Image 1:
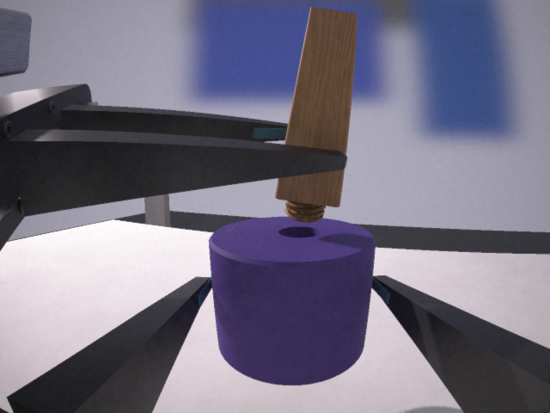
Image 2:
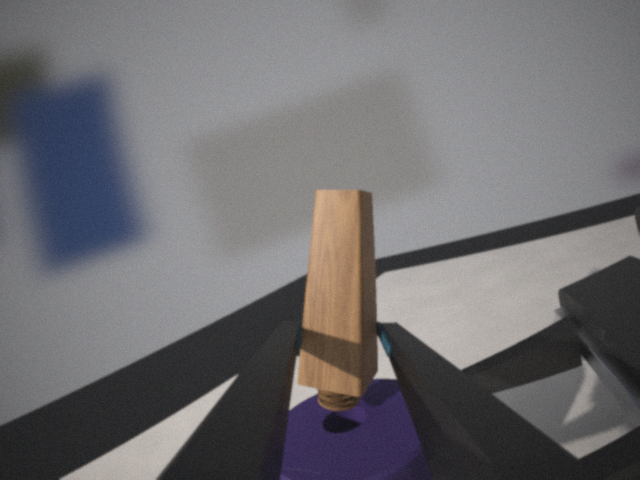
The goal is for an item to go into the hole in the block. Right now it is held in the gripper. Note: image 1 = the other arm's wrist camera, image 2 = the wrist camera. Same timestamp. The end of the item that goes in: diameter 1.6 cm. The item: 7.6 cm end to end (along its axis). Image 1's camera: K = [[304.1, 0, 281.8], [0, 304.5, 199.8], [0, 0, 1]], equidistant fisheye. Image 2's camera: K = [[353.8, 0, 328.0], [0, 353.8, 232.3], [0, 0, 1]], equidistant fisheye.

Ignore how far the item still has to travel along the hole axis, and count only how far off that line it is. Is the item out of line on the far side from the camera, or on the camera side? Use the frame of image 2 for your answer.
On the far side from the camera, 1.8 mm.

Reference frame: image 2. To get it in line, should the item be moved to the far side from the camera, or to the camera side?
To the camera side, 1.8 mm.

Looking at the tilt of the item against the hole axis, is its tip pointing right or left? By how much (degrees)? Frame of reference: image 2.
Left, 18°

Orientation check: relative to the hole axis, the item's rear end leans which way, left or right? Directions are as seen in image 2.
Right
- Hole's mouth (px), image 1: (299, 231)
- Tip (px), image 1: (304, 213)
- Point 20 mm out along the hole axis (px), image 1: (300, 182)
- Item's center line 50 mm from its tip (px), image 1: (323, 85)
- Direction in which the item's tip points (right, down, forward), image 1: [-0.11, 0.89, 0.44]
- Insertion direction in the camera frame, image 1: [0.00, 0.99, 0.16]
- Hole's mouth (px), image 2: (344, 419)
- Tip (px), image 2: (338, 401)
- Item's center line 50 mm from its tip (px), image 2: (343, 268)
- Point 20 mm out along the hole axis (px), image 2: (328, 375)
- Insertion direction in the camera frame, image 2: [0.29, 0.96, 0.07]
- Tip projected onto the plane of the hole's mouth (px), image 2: (344, 416)
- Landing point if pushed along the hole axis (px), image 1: (304, 231)
